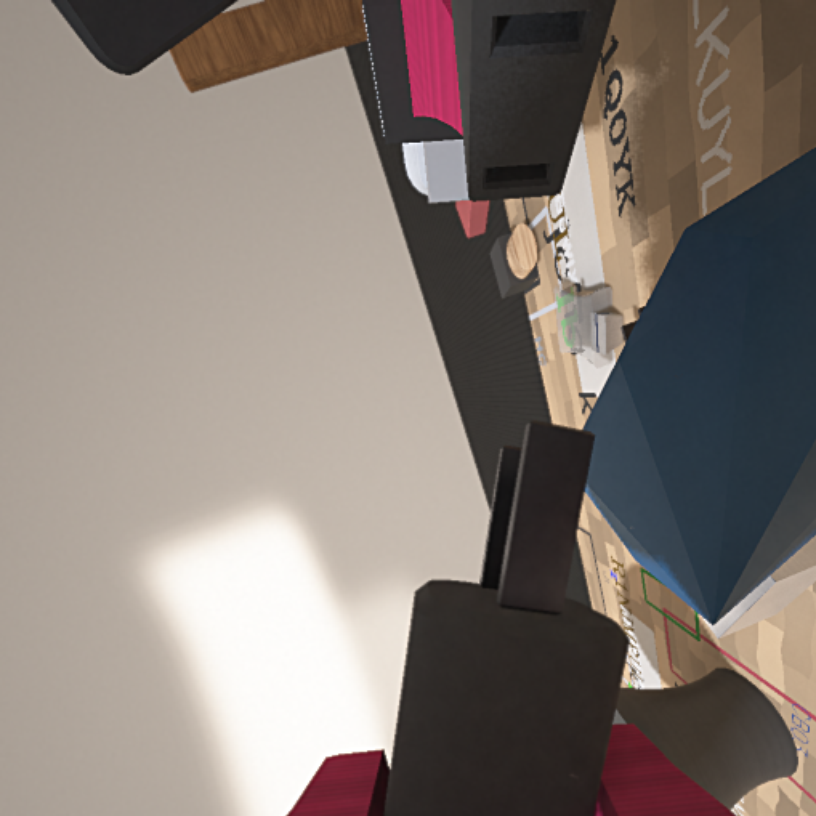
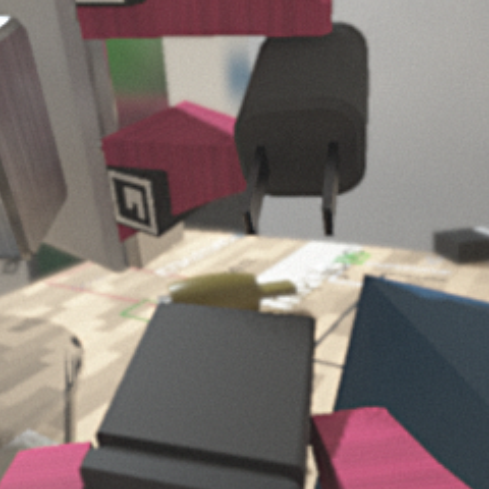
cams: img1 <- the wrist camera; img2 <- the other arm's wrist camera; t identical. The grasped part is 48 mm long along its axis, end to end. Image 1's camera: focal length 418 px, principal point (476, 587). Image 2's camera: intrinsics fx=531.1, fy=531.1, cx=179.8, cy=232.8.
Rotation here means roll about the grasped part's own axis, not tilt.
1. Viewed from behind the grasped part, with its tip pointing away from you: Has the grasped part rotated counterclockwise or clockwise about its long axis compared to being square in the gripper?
Clockwise

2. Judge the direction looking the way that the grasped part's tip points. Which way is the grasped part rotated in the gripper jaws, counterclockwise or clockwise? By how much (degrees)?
Clockwise, 5°
